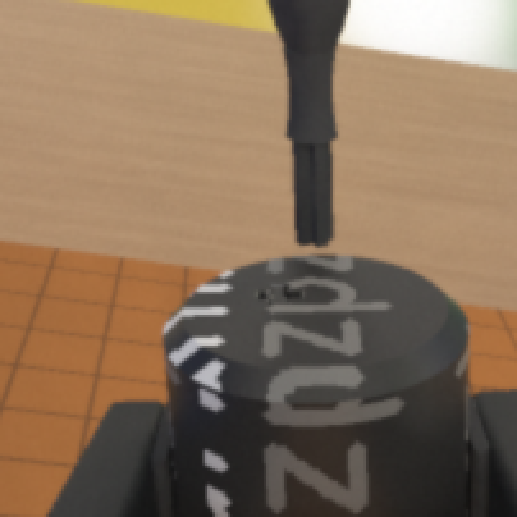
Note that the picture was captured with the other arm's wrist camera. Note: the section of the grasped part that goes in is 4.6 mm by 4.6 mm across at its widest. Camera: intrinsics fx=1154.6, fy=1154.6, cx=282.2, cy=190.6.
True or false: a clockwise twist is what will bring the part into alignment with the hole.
True

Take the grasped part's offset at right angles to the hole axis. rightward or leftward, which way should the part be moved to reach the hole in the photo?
leftward

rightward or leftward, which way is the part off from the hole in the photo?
rightward

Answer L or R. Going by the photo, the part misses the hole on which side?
R

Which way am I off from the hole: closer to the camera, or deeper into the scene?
Deeper into the scene.
